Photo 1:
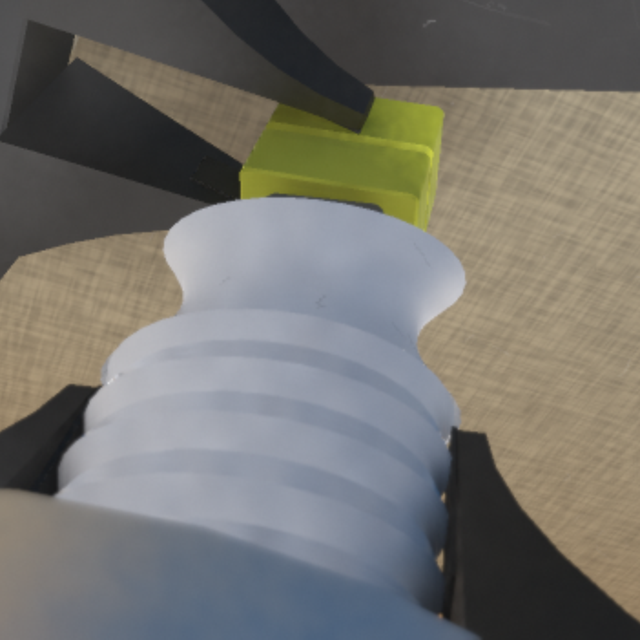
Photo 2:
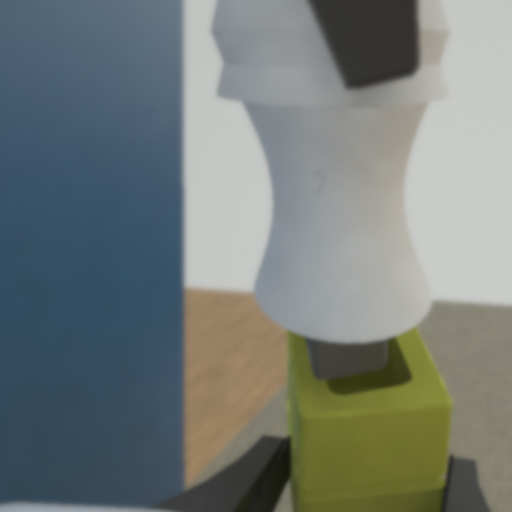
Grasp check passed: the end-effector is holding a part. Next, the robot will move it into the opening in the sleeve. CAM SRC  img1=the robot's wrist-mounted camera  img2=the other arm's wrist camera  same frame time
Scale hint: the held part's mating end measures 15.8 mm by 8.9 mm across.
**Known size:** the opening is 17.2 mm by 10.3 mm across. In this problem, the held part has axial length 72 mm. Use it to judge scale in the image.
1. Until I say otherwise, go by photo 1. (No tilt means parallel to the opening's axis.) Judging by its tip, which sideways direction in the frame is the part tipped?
Left
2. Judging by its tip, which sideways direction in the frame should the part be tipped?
Right
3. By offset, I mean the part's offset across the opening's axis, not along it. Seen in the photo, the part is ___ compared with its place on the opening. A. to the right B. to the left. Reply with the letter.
B
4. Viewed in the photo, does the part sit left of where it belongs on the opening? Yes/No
Yes
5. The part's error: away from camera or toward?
Toward the camera.
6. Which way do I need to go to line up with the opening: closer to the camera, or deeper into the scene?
Deeper into the scene.
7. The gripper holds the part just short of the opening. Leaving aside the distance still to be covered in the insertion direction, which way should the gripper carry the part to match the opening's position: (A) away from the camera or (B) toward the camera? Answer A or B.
A
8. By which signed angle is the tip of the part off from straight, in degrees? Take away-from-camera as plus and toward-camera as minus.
+4.5°
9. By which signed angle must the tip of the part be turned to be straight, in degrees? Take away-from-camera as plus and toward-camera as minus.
-4.5°
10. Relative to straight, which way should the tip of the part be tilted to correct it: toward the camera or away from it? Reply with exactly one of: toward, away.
toward
